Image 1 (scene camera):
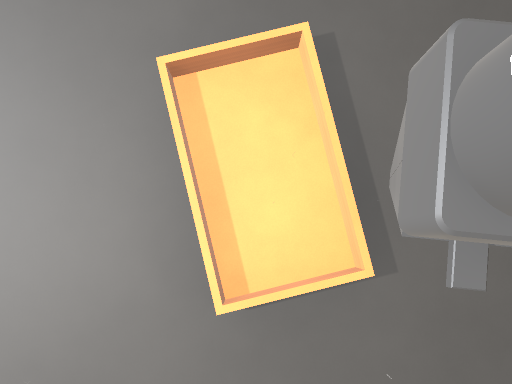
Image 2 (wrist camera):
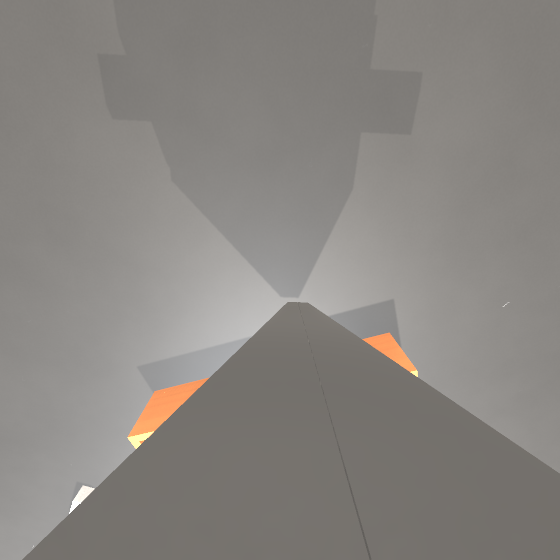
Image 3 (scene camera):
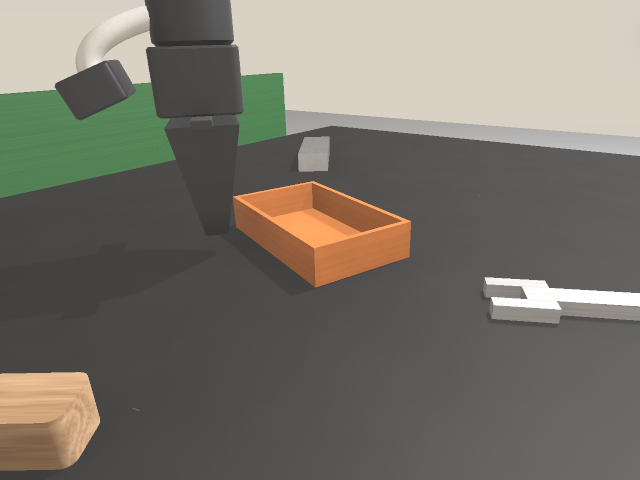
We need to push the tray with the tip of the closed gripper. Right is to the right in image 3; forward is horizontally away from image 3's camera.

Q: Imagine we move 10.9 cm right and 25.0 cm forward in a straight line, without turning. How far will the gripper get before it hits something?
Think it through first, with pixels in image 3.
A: Path of the gripper's tip: (217, 233) to (343, 158)
Height above the table: 1.5 cm to 1.5 cm
After 2.4 cm, a finger hits the tray at (245, 204).
Answer: About 2.4 cm
